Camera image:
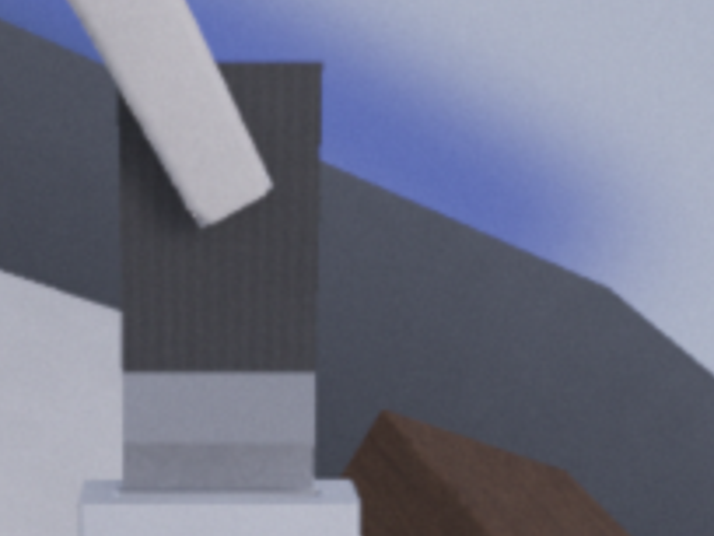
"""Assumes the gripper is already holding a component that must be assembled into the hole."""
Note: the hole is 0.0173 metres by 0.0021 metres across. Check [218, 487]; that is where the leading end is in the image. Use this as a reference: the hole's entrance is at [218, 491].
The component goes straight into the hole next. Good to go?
Yes. It's lined up and straight, so guide it straight in.
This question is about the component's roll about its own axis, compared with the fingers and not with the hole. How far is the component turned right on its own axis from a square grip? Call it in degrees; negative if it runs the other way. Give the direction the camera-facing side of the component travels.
0
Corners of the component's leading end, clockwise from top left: [123, 486], [312, 486], [313, 489], [123, 489]
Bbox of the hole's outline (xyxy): [117, 488, 319, 494]
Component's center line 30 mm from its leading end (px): [219, 124]
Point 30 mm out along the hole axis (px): [219, 128]
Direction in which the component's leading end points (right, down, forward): [0.00, 0.95, 0.31]
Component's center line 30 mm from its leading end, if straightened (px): [219, 124]
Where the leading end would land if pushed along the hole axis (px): [218, 491]
